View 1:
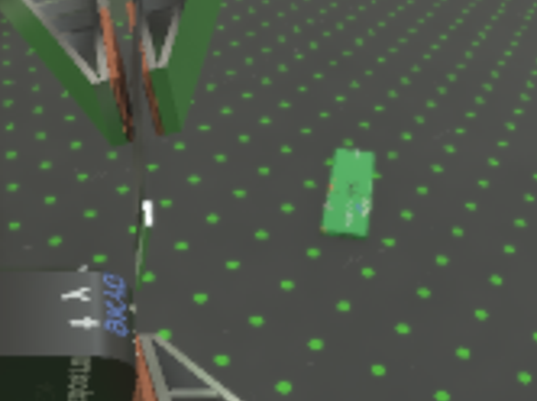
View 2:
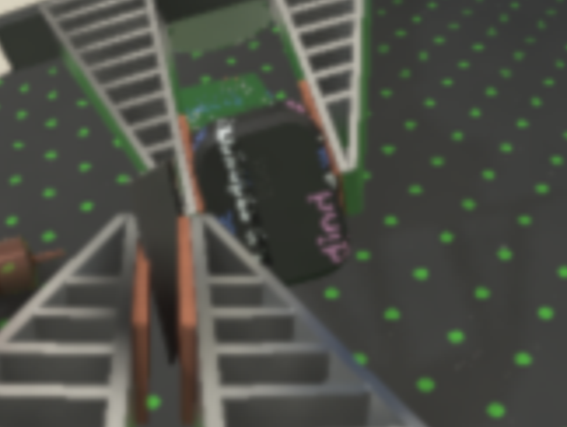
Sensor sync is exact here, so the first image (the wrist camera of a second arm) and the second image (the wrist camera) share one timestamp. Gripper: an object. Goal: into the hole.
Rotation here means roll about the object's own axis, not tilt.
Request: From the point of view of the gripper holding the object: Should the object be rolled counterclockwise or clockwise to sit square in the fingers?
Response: clockwise
